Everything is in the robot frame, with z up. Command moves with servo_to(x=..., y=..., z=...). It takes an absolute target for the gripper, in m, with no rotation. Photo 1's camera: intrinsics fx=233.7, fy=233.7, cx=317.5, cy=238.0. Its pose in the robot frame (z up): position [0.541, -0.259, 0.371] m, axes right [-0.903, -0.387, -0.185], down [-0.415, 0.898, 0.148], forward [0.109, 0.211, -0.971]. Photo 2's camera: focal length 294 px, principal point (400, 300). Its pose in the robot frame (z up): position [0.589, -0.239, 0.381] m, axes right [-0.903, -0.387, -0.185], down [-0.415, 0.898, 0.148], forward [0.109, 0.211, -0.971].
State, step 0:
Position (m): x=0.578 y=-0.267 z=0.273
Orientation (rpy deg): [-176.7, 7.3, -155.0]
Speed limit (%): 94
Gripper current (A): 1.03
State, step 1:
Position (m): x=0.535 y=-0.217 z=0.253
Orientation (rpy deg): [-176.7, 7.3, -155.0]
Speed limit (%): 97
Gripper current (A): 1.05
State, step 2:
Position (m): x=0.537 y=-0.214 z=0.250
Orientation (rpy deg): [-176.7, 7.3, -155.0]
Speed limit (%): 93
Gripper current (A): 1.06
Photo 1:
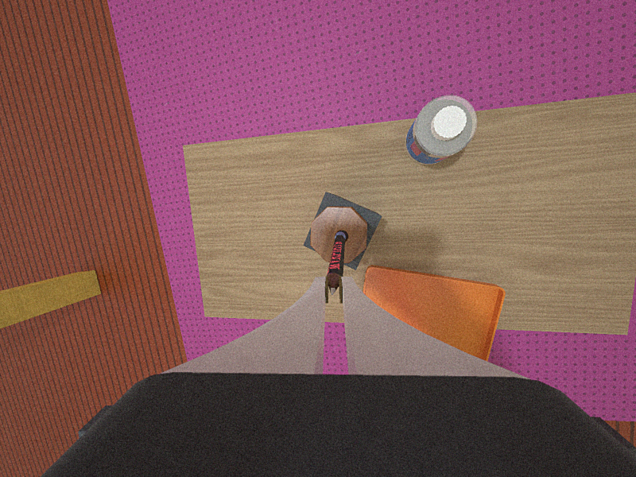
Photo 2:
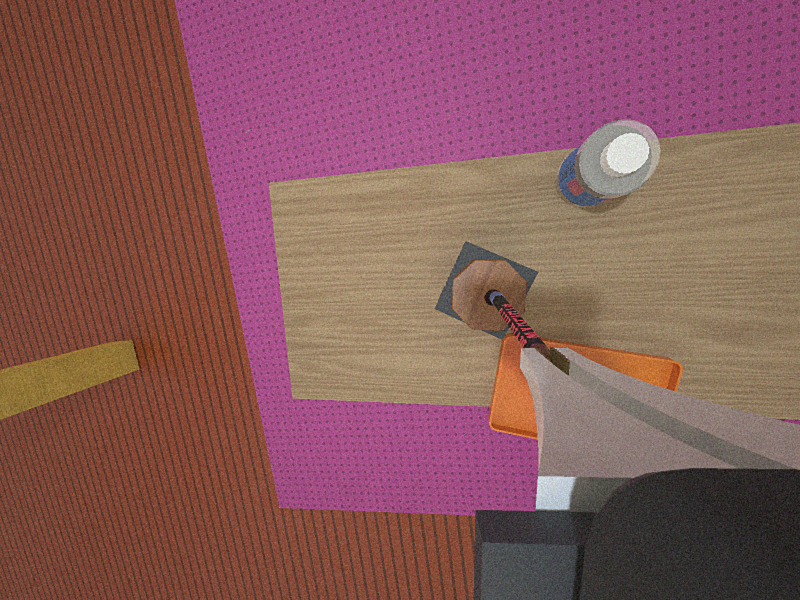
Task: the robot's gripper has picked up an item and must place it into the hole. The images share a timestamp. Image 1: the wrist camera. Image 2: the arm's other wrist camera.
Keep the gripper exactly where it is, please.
servo_to(x=0.537, y=-0.214, z=0.250)

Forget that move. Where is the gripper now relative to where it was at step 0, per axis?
x=-0.041 y=0.053 z=-0.023

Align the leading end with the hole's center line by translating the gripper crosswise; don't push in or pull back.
servo_to(x=0.536, y=-0.212, z=0.250)
